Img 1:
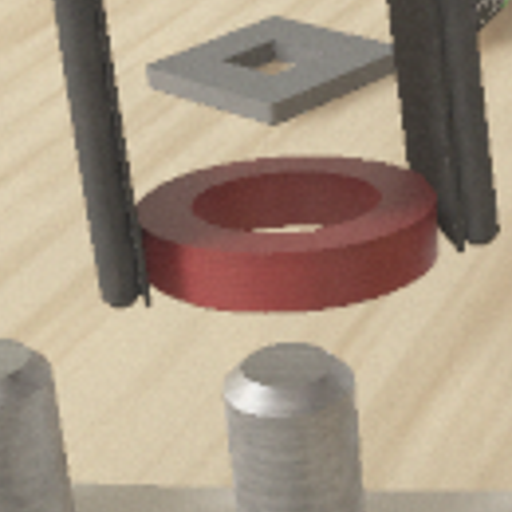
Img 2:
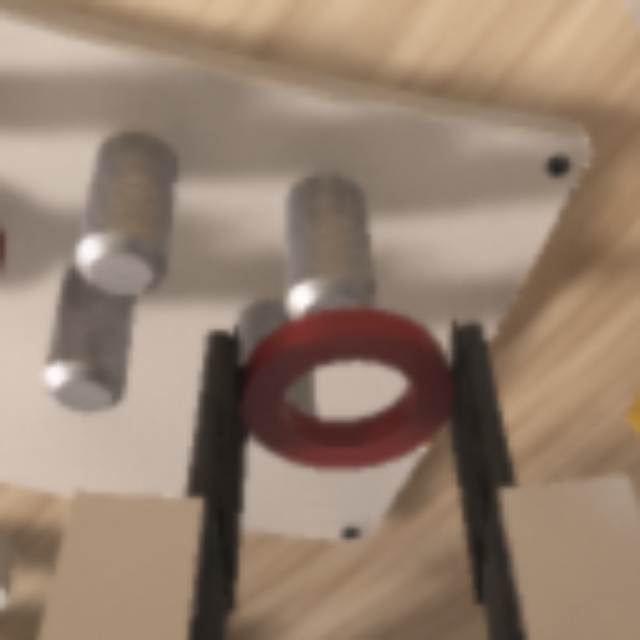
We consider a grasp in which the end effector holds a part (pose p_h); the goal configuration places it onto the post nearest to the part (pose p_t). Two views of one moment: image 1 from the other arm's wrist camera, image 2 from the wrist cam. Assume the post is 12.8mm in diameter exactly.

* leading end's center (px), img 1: (289, 258)
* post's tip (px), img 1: (286, 364)
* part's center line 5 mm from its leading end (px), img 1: (286, 207)
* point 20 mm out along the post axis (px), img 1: (269, 173)
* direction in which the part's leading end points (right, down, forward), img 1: [0.04, 0.97, 0.24]
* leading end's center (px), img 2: (345, 378)
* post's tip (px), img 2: (332, 315)
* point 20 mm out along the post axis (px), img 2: (340, 420)
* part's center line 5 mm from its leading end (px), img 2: (348, 403)
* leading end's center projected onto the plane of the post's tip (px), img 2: (340, 319)
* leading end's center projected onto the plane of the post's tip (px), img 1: (299, 367)

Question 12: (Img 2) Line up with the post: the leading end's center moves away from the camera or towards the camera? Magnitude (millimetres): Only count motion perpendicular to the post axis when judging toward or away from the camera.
1 mm towards

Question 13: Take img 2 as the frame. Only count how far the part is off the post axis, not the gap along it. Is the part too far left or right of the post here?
right

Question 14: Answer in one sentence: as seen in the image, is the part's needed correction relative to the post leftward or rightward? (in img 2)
Its needed correction is leftward.

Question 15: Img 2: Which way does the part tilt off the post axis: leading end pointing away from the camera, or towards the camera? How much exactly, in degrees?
5° away

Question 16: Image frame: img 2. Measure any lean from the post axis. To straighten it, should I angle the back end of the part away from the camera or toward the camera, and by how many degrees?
Away from the camera, 5 degrees
